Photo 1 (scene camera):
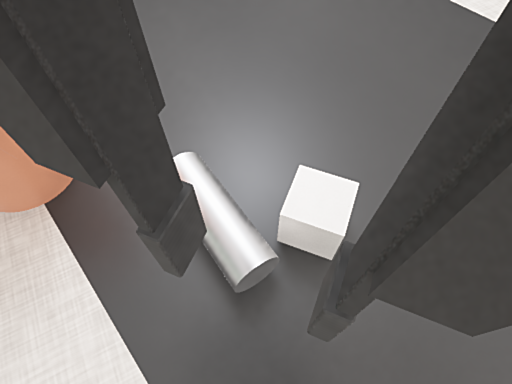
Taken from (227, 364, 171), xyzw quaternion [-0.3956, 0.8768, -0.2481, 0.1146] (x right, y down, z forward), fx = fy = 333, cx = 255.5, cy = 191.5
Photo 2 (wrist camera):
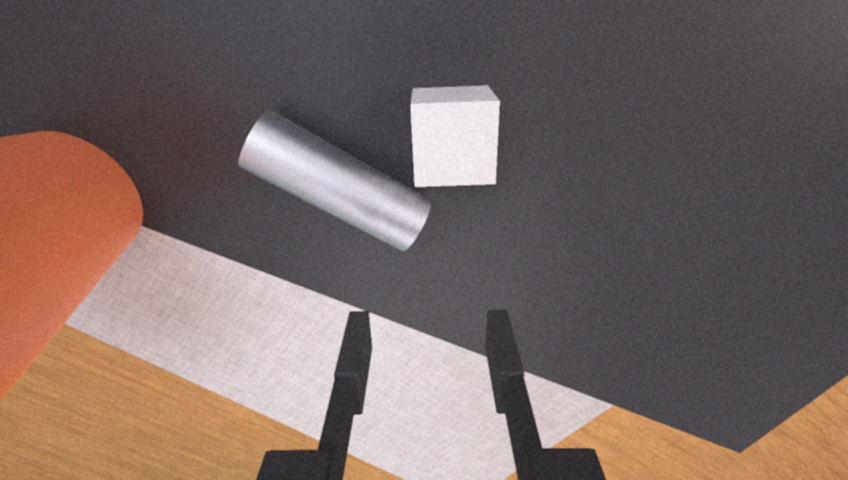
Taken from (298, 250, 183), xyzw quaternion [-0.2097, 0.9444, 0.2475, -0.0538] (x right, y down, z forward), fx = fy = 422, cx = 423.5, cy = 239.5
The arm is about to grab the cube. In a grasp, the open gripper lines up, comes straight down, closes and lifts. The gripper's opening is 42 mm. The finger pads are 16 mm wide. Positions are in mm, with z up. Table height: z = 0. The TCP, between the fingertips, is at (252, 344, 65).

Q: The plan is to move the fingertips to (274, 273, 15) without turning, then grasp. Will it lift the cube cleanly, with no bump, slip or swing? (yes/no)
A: yes
